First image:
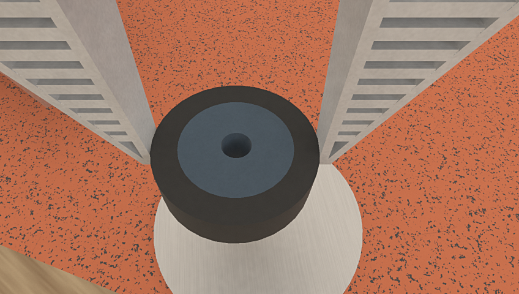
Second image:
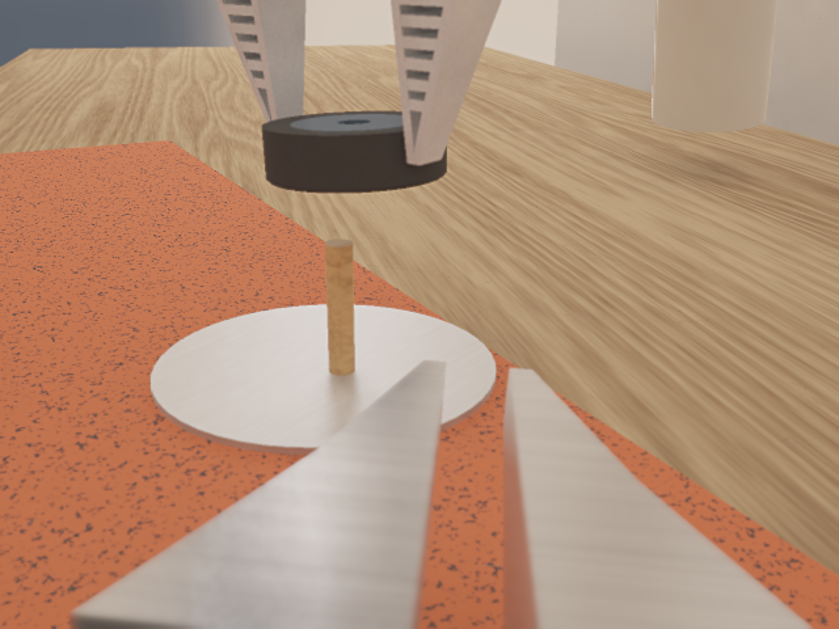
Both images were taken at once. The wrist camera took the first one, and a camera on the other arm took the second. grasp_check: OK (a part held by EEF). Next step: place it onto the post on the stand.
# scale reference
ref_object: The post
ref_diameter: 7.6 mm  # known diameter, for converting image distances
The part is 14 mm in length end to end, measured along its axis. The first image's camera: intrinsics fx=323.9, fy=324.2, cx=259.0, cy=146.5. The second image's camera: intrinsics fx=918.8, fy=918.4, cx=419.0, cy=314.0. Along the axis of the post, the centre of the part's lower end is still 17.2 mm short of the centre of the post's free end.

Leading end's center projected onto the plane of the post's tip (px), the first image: (239, 194)
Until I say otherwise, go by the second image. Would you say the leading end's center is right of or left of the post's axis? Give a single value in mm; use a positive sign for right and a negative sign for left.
5.2
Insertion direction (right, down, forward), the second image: [-0.01, 0.93, 0.36]
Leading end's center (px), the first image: (236, 170)
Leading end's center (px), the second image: (356, 175)
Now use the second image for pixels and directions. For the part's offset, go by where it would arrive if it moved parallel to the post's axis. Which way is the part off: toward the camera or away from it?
Away from the camera, 4.8 mm.
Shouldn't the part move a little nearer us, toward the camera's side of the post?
Yes
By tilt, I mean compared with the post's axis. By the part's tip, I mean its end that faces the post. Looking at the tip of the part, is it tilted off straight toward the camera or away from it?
Toward
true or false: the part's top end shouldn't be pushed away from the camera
true
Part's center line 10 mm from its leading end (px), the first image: (236, 153)
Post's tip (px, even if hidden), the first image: (240, 177)
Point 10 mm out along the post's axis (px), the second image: (338, 206)
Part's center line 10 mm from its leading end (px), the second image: (355, 138)
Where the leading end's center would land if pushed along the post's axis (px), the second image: (357, 237)
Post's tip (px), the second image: (338, 242)
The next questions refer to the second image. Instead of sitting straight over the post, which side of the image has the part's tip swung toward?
Right
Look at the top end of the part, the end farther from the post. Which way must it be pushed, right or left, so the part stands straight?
Right
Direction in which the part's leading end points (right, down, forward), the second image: [0.03, 0.94, 0.33]
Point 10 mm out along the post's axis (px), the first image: (238, 163)
